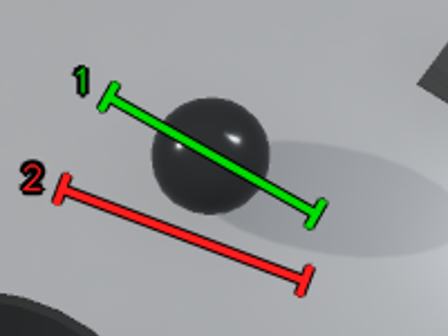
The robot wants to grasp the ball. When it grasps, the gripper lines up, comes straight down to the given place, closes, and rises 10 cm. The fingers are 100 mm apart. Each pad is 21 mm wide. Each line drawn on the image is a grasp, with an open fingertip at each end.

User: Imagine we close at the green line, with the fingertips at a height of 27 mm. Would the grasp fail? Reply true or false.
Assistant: false
